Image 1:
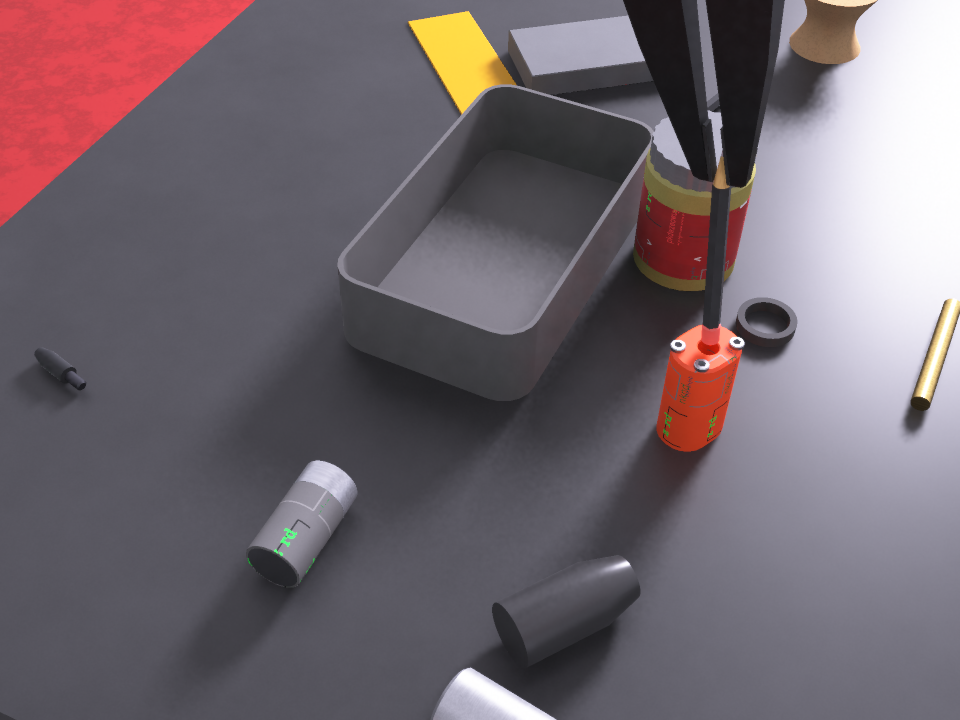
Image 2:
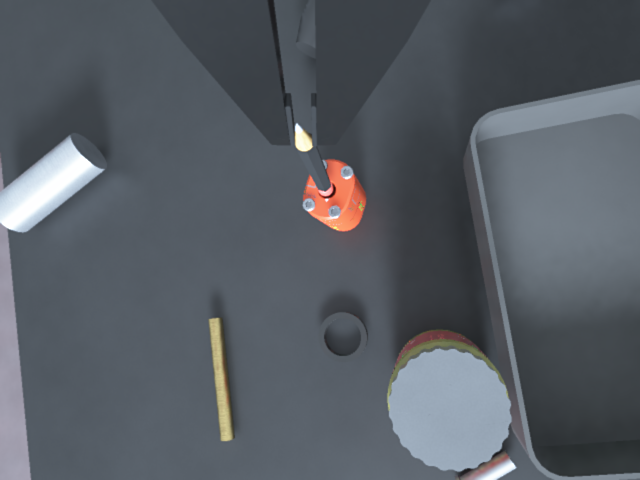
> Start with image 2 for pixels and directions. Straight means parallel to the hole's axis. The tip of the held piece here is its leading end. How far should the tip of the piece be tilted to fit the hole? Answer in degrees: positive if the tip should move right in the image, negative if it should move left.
+6°

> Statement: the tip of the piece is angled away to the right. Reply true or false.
false

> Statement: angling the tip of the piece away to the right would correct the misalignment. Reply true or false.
true
